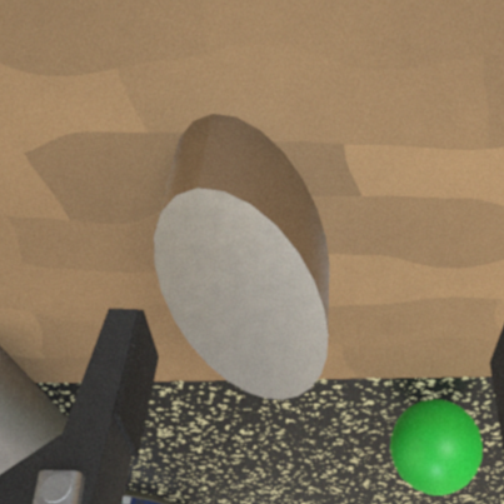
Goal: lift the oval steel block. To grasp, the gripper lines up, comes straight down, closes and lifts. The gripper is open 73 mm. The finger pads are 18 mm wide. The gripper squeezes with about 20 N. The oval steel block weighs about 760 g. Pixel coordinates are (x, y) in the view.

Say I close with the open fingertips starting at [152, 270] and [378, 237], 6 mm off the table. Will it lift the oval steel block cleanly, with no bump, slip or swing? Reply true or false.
true
